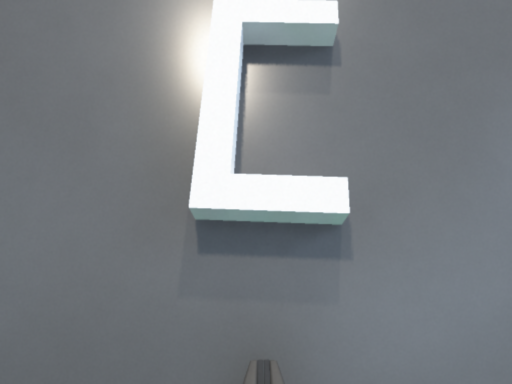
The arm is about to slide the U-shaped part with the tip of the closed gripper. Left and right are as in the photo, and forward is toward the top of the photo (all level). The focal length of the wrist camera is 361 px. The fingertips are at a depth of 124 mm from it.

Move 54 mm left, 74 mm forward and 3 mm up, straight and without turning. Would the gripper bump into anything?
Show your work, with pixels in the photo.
Path of the gripper's tip: [263, 366] to [132, 170]
Height above the table: 8 mm to 11 mm
Nothing is in the way.
Answer: No.
